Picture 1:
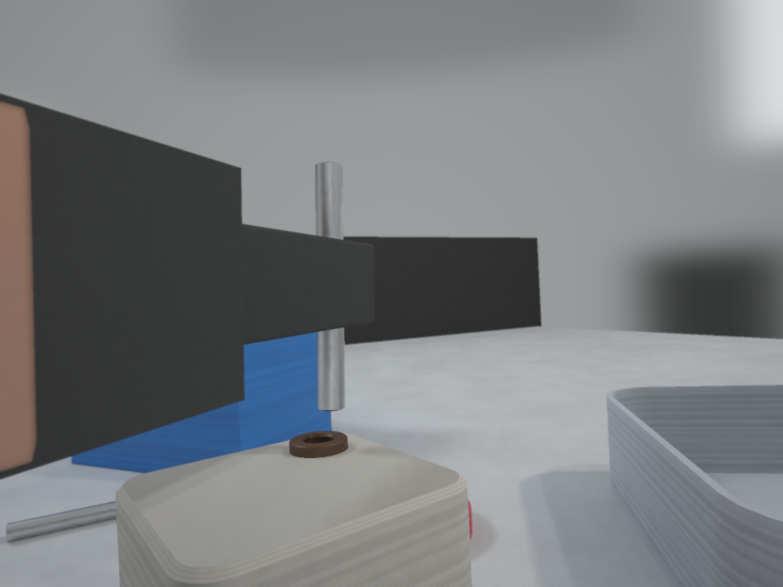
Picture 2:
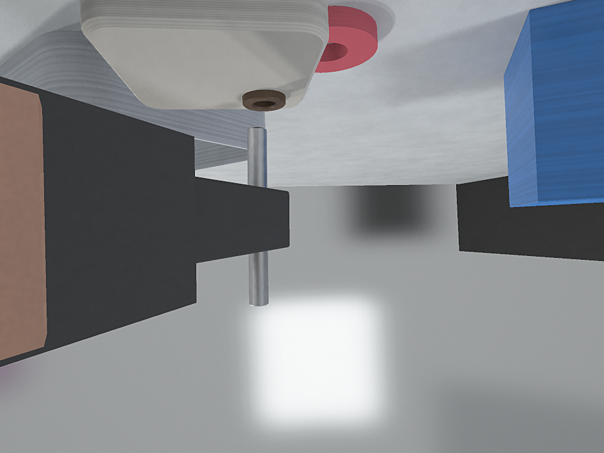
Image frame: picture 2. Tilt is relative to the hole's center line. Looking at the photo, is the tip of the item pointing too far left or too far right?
It's pointing too far right.
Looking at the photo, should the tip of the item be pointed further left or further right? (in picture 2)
It should be pointed further left.
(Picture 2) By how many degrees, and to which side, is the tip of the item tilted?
2.2° to the right
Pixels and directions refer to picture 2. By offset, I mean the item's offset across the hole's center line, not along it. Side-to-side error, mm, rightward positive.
-3.2 mm
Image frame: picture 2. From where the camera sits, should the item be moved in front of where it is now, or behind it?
in front
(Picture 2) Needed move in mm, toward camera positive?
2.6 mm
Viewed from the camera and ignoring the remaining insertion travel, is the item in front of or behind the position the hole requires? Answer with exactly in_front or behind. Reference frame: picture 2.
behind
